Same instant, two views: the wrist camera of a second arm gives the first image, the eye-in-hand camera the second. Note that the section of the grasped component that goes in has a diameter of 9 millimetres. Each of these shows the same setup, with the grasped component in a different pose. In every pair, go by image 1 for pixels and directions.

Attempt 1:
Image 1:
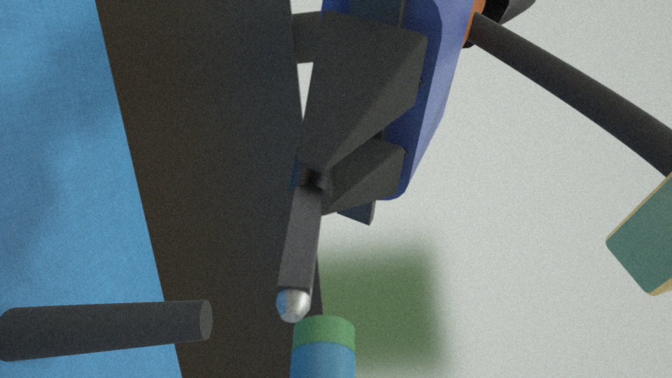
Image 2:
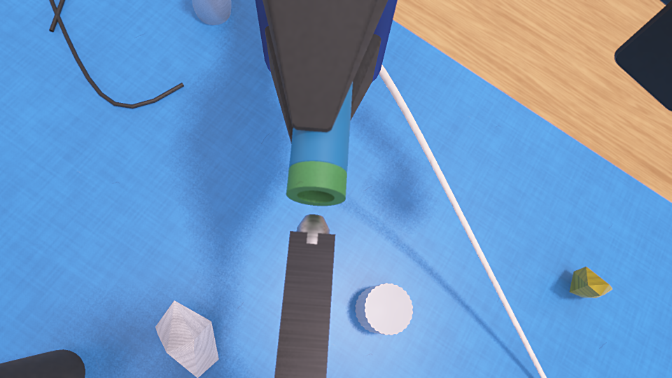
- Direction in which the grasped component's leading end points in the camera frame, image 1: [-0.07, 0.72, -0.69]

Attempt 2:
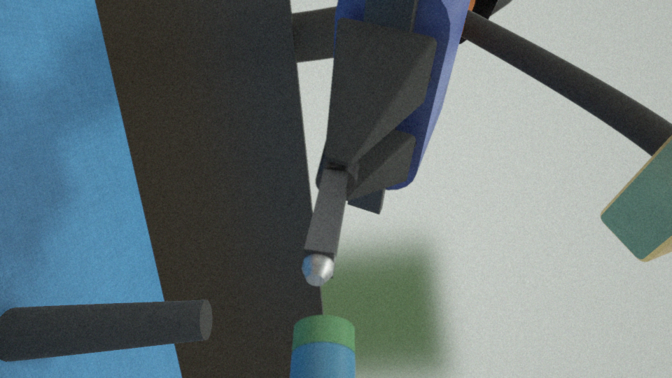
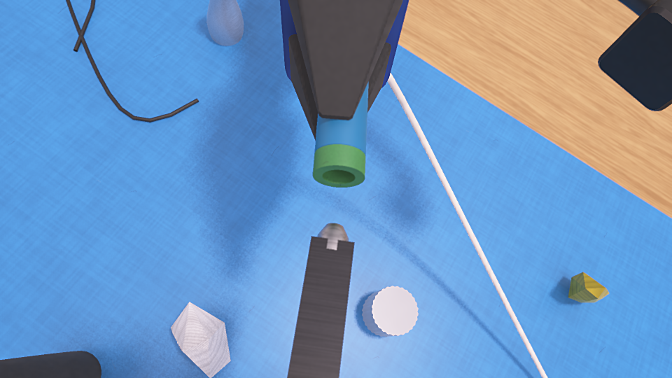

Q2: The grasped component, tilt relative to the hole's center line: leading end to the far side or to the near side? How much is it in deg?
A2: Near side, 4 degrees
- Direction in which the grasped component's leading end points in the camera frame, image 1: [-0.13, 0.66, -0.74]

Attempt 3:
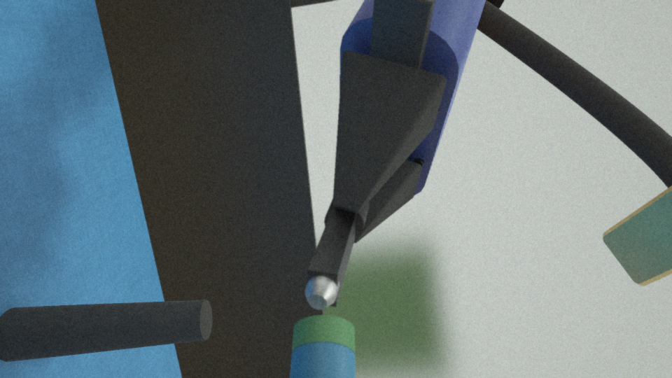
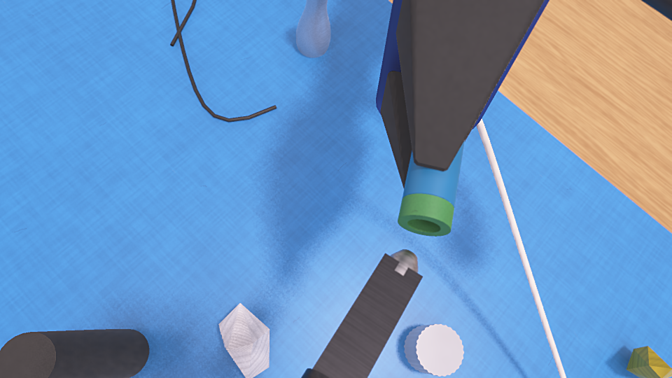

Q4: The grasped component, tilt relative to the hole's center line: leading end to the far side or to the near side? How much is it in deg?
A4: Near side, 19 degrees
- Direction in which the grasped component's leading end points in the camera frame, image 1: [-0.19, 0.45, -0.87]

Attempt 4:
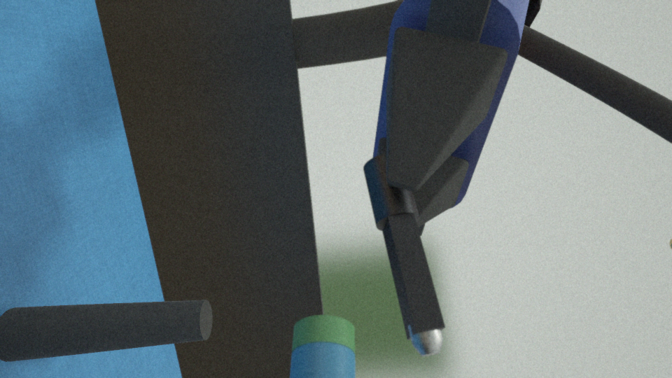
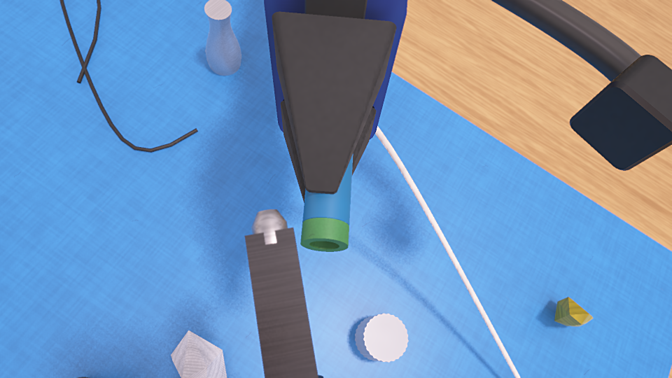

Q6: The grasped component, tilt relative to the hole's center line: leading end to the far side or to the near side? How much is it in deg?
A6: Far side, 16 degrees
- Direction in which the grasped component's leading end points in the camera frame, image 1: [0.16, 0.87, -0.48]

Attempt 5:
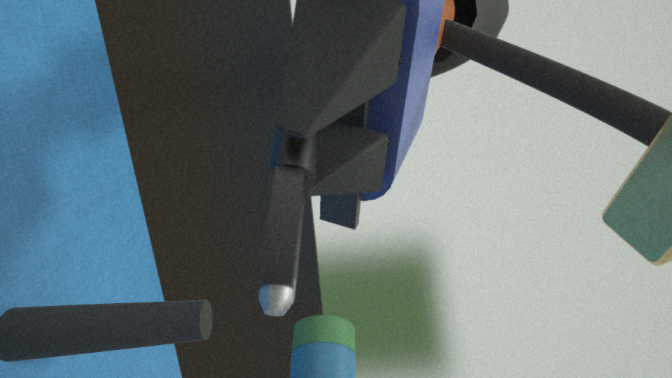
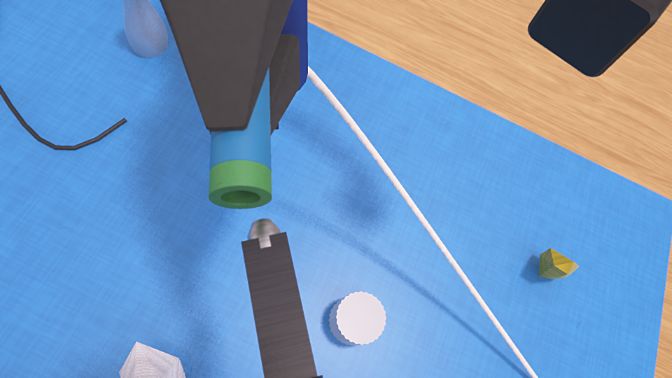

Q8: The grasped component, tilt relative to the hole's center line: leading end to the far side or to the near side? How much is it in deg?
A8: Far side, 10 degrees
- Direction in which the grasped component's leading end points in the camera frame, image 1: [-0.04, 0.83, -0.56]
